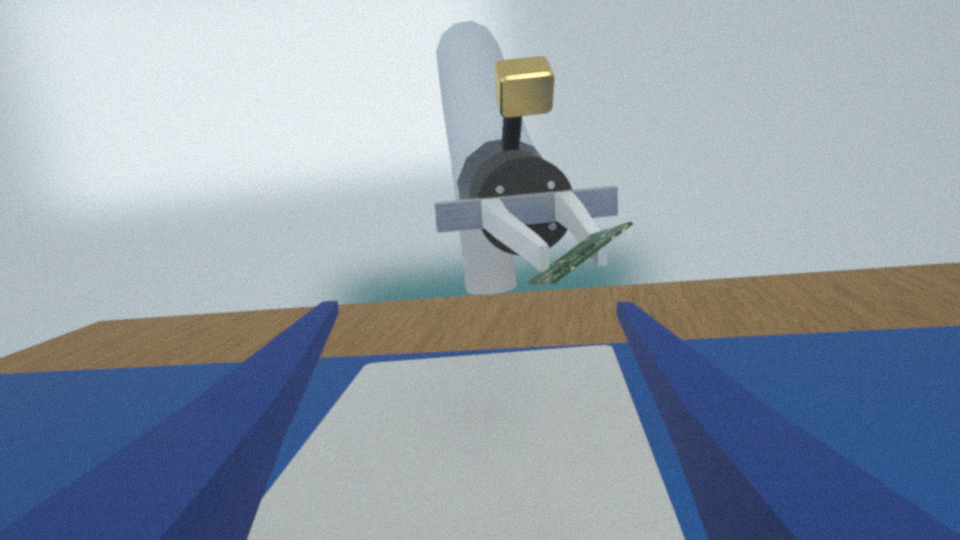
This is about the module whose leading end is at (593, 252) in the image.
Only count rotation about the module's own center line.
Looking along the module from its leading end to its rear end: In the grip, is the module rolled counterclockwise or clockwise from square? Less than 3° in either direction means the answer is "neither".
Counterclockwise
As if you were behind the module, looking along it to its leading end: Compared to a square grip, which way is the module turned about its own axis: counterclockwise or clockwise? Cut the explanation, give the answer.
Clockwise
